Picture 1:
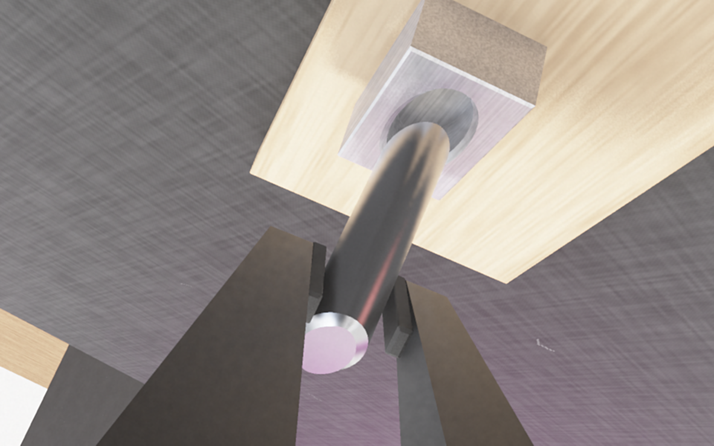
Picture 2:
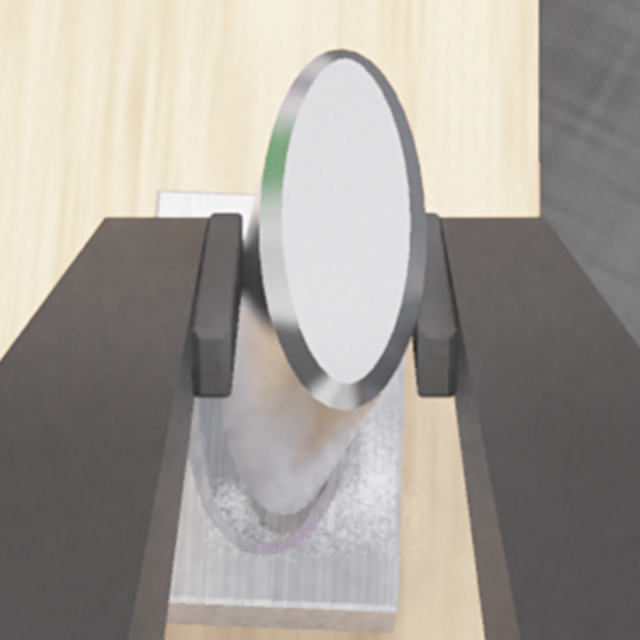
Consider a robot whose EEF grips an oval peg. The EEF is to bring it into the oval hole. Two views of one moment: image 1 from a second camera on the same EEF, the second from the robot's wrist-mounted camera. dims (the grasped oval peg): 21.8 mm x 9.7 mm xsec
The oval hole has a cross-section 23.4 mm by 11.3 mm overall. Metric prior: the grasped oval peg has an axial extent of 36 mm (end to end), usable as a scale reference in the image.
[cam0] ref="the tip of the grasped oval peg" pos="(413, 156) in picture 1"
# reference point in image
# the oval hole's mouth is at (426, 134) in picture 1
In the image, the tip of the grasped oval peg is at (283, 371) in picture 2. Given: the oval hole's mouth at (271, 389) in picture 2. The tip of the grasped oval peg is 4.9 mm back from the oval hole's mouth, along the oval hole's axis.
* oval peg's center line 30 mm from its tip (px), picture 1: (341, 313)
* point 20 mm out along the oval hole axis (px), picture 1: (397, 238)
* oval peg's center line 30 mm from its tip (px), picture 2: (332, 249)
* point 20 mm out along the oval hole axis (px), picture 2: (261, 313)
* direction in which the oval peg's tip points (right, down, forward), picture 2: [-0.12, 0.36, 0.92]
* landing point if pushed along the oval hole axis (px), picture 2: (284, 388)
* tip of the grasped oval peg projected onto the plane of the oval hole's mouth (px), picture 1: (420, 132)

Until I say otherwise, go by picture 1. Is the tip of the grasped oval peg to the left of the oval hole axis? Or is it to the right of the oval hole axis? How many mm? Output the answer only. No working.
left, 1.0 mm

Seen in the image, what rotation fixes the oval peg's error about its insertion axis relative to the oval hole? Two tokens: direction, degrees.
clockwise 2

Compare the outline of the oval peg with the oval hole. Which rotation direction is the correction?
Clockwise

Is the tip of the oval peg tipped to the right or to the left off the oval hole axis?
right

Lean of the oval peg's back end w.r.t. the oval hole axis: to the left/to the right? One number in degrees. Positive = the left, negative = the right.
7

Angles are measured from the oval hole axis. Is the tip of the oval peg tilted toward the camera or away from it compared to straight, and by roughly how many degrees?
Away from the camera, 3°

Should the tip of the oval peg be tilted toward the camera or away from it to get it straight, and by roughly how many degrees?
Toward the camera, 3°

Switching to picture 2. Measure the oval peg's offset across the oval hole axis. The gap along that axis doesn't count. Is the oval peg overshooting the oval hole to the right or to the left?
right

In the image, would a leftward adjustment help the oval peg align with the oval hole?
Yes
